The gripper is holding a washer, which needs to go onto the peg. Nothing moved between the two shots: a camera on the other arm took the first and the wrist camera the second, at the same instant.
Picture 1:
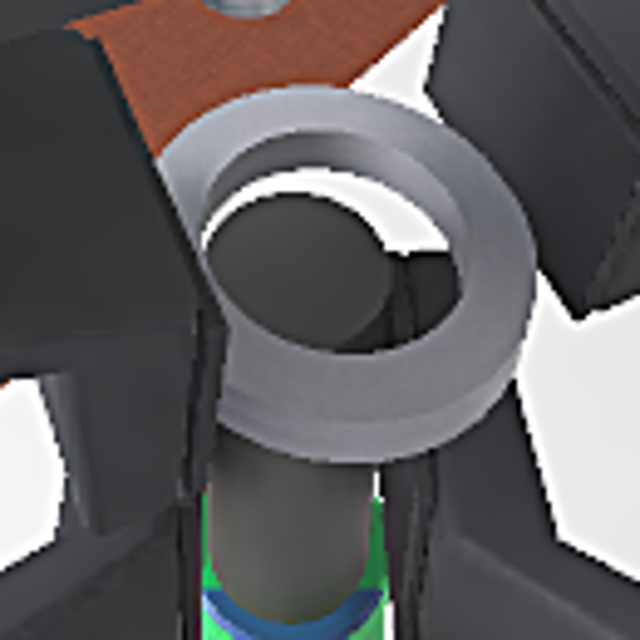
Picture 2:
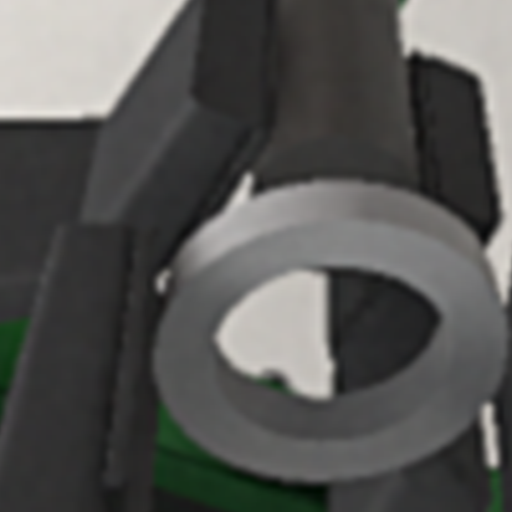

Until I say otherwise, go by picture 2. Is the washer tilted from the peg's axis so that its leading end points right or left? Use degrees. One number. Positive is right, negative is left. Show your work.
Leading end at (328, 312)
10 mm back along its center line: (337, 409)
If it were straight, that would be at (330, 405)
The difference has a component of 6.9 px right
At about 12.02 px/mm, that's 6.9 / 12.02 = 0.6 mm
Its back end leans asin(0.6 / 10) = 3° that way, so its leading end points left
Answer: -3
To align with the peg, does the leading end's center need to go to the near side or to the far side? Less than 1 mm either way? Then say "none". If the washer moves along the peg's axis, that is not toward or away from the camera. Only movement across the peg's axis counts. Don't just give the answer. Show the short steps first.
Picture 2: leading end at (328, 312), peg at (335, 207)
Picture 1: leading end at (329, 273), peg at (296, 265)
Let g be the gap along the axis, d the offset away from picture 2's camera, and s the offset to the right in picture 2
s ≈ -0.9 mm
In picture 2 it looks 8.9 mm out along the axis: 0.66 g + 0.75 d = 8.9
In picture 1 it looks -0.4 mm out along the axis: 0.63 g - 0.66 d + 0.41 s = -0.4
Solving: g = 6.4 mm, d = 6.2 mm
Answer: near side
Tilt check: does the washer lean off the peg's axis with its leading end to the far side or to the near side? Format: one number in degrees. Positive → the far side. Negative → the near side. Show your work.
If it were straight, the washer would be seen about 45° from end-on
It's seen about 47° from end-on
Its back end leans 47 - 45 = 2° to the far side, so its leading end points to the near side
Answer: -2
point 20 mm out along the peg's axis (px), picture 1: (302, 89)
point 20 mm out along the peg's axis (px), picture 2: (340, 384)
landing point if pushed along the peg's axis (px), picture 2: (327, 260)
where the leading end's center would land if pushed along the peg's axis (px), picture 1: (326, 327)
